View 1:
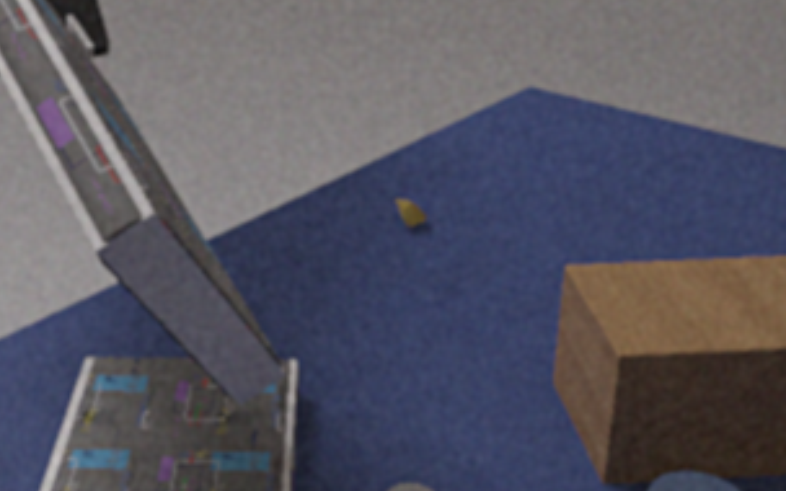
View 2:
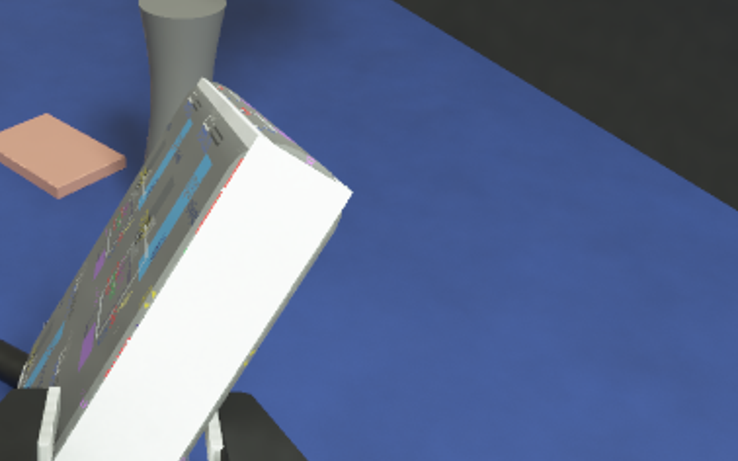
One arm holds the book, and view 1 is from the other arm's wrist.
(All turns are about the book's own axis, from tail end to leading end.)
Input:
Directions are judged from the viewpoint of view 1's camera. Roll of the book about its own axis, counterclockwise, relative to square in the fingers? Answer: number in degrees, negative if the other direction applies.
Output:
+30
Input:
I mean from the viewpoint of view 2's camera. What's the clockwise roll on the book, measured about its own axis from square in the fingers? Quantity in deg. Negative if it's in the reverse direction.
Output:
+30
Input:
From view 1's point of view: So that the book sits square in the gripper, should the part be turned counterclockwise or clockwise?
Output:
clockwise
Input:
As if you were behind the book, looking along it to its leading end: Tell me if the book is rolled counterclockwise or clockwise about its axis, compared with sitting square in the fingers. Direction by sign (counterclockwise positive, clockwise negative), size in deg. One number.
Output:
-30
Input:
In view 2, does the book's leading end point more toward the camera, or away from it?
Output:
away
